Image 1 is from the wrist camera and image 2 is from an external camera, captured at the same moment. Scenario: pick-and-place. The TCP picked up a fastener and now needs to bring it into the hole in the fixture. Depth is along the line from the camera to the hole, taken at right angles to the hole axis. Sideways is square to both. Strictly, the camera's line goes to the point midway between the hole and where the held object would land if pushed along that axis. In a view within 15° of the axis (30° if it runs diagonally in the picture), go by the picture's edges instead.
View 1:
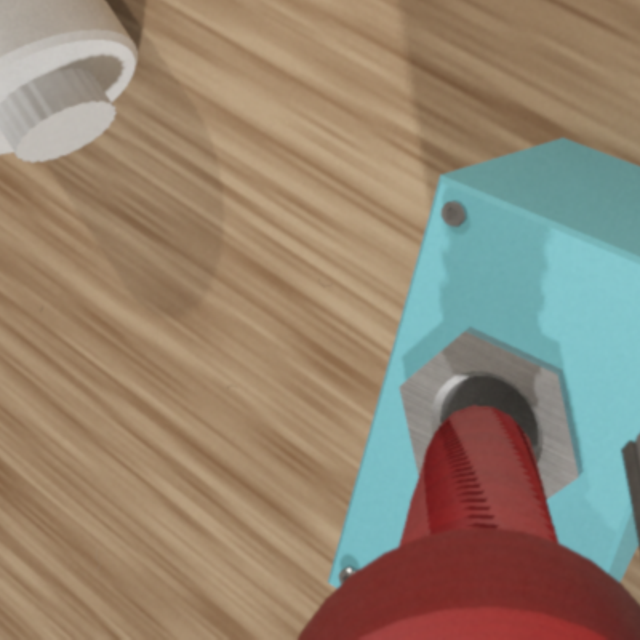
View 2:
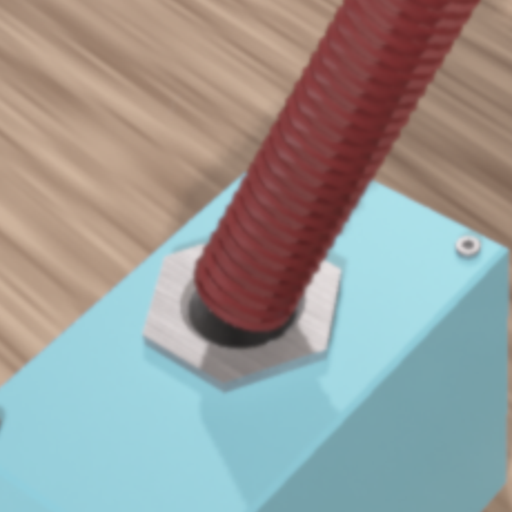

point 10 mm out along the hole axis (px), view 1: (462, 452)
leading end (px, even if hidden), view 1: (479, 460)
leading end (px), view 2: (241, 292)
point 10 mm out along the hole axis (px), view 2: (238, 263)
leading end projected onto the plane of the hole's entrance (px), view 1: (492, 446)
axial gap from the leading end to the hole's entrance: 5.9 mm

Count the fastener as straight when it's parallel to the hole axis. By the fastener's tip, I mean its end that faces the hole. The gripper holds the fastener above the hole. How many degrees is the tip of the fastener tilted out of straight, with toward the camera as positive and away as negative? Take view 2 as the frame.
+2°

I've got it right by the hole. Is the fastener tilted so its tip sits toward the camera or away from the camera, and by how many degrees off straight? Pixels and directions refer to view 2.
Tip toward the camera, 2°
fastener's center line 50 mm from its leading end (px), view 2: (360, 87)

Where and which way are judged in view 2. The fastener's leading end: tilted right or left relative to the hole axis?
left
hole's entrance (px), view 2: (242, 301)
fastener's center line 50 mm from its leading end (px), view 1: (479, 545)
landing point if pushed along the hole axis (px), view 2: (243, 315)

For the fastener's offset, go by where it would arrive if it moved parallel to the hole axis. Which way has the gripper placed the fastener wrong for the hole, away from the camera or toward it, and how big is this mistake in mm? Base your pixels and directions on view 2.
Toward the camera, 3.4 mm.
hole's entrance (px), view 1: (485, 430)
